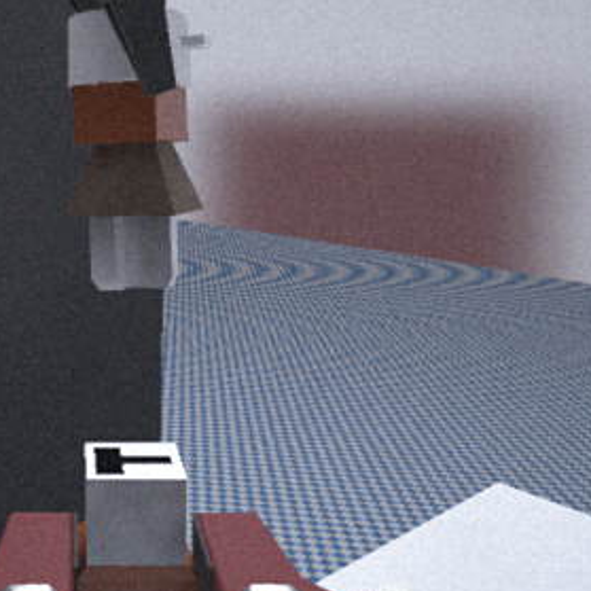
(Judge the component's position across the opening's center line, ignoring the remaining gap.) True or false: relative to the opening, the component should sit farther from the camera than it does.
False
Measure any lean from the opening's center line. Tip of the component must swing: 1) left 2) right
1
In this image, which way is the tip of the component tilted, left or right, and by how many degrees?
Right, 2 degrees
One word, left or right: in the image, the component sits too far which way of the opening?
right
